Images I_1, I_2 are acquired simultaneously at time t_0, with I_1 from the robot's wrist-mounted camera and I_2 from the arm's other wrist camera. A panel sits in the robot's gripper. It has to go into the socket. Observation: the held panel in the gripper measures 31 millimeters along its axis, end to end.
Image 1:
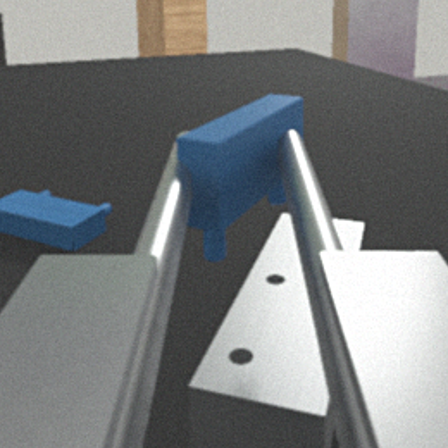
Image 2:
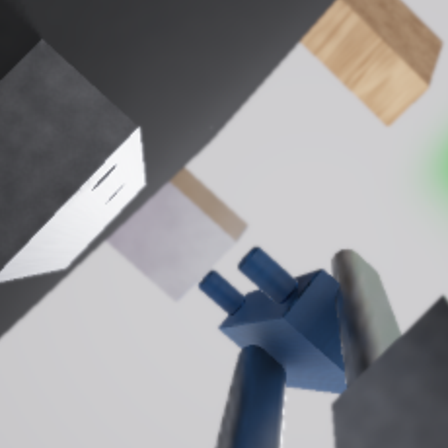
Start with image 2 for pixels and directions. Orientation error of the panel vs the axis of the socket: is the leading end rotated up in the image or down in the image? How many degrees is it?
0°

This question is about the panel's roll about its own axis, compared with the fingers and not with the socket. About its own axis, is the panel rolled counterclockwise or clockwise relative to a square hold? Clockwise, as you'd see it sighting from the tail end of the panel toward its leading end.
Clockwise

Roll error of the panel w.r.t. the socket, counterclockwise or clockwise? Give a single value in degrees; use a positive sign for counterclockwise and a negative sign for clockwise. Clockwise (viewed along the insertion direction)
-10

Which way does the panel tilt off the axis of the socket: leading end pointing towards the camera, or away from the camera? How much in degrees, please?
0°

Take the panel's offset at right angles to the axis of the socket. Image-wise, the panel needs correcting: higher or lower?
Lower

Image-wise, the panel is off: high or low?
High
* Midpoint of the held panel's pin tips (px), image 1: (249, 227)
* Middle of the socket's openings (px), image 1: (260, 313)
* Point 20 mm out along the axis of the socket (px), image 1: (260, 246)
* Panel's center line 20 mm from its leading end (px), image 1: (248, 154)
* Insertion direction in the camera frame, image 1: [0.01, 0.98, 0.20]
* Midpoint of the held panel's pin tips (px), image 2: (222, 267)
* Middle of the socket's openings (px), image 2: (110, 186)
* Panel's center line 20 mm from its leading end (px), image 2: (299, 336)
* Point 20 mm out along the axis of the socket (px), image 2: (191, 258)
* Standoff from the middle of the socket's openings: 25.5 mm
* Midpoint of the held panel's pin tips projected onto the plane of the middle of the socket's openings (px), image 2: (120, 175)
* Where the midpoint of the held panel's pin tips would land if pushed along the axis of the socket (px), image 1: (249, 314)

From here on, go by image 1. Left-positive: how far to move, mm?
-2.8 mm
